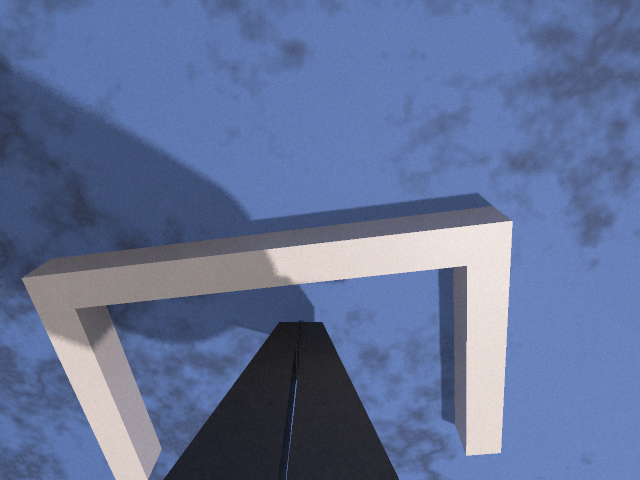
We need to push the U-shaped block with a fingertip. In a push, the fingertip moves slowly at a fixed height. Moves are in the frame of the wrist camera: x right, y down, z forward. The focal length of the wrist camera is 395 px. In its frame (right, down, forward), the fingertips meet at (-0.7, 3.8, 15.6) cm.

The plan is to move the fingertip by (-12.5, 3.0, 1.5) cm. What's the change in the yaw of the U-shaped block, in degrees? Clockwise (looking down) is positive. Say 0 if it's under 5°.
0
